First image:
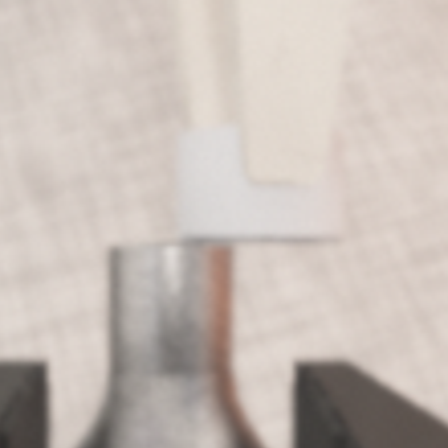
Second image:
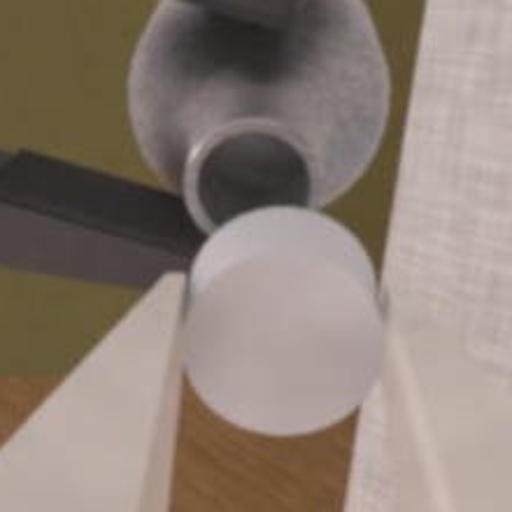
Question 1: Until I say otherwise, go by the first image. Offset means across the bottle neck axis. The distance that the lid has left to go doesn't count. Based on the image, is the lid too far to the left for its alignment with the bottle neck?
No
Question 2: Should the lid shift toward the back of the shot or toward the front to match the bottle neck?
Toward the front
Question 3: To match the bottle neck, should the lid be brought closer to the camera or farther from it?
Closer
